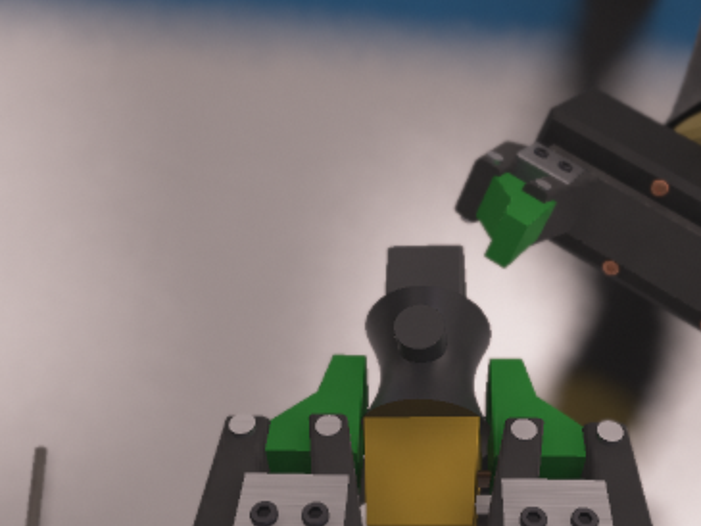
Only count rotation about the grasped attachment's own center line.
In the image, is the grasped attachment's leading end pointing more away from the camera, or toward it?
Away
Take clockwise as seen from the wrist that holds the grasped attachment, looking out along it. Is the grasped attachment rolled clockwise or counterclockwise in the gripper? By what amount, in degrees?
5° counterclockwise
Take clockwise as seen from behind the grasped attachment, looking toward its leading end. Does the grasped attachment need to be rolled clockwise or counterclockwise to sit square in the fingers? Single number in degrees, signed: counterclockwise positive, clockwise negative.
-5
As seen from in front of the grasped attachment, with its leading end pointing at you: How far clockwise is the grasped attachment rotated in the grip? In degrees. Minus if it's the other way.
5
